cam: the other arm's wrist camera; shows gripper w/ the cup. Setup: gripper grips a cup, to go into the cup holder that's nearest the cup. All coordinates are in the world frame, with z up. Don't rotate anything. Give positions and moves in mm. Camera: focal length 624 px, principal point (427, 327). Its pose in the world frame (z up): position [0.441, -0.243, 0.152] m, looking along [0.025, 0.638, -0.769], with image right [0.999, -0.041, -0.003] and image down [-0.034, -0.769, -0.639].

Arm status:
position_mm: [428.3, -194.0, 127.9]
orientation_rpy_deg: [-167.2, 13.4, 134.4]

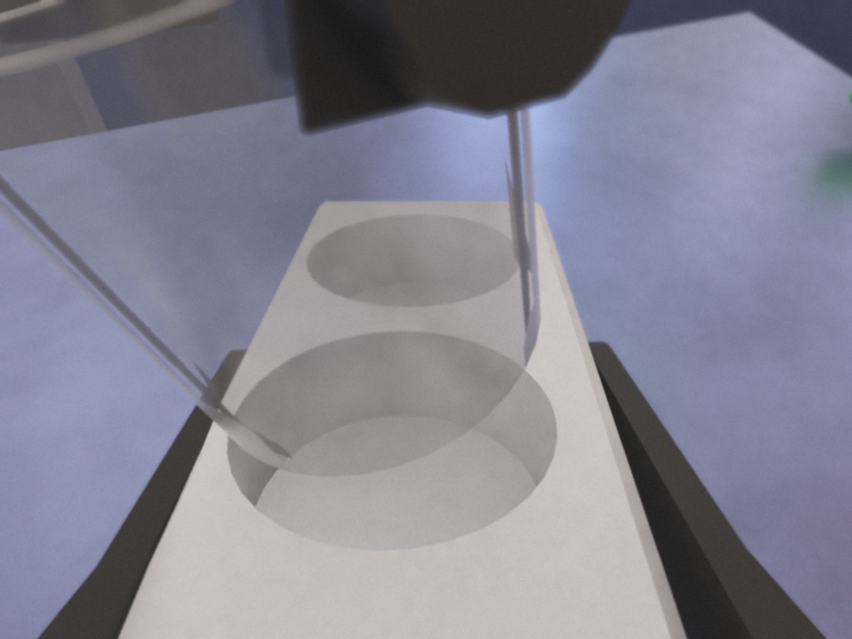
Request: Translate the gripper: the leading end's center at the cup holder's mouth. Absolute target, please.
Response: [430.2, -196.9, 112.5]
